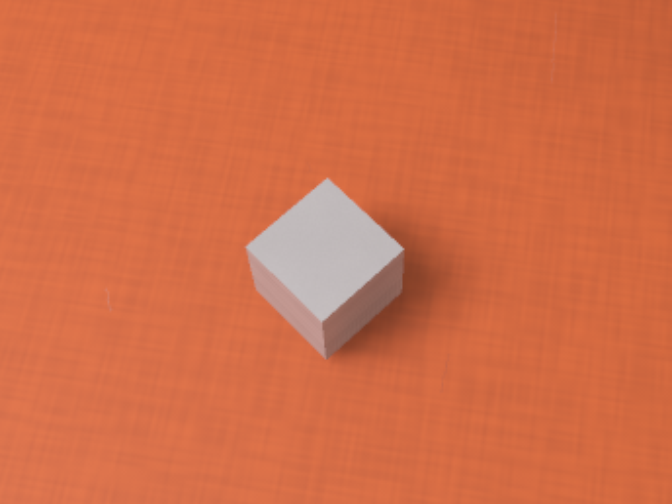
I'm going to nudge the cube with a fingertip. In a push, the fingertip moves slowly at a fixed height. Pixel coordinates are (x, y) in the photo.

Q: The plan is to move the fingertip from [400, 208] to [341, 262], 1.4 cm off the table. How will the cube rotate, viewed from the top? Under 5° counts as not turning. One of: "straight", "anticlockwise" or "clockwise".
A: straight
